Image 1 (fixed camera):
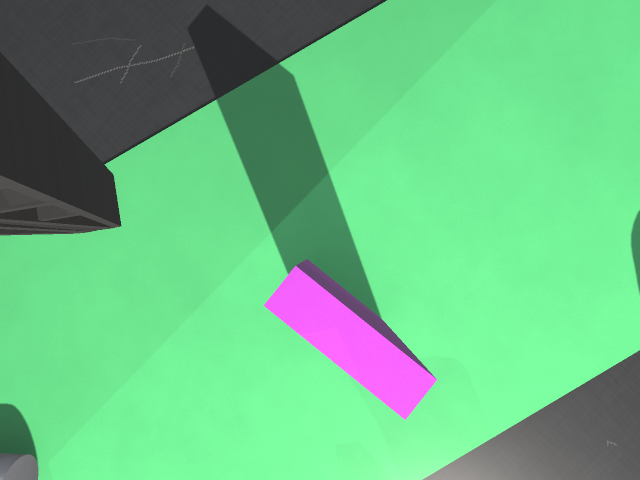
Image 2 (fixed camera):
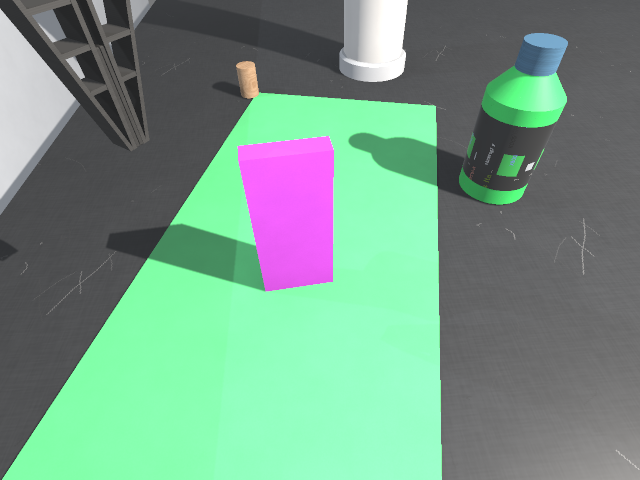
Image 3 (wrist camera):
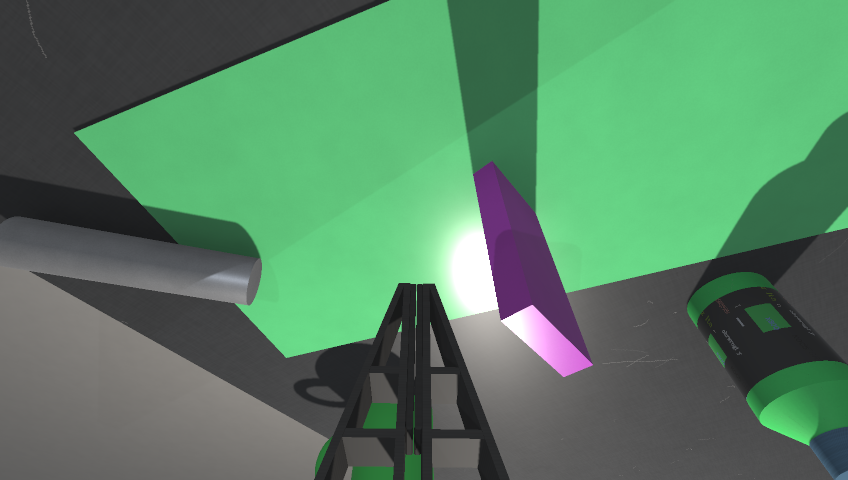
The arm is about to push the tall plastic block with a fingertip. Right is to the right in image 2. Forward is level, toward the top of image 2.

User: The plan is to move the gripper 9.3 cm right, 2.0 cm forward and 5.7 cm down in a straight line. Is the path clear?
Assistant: No
